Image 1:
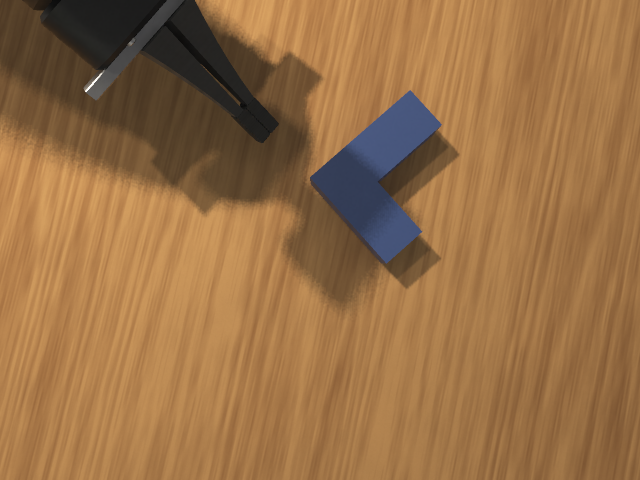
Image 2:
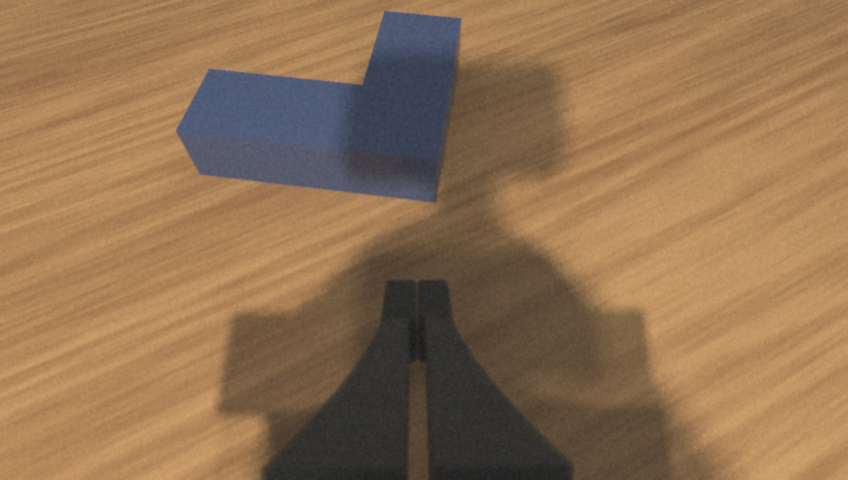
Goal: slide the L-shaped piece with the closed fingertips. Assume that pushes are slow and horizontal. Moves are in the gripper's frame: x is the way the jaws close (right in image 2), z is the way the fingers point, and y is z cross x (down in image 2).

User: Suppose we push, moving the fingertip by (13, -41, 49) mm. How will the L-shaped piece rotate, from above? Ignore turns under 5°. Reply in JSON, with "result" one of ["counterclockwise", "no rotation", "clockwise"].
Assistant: {"result": "counterclockwise"}
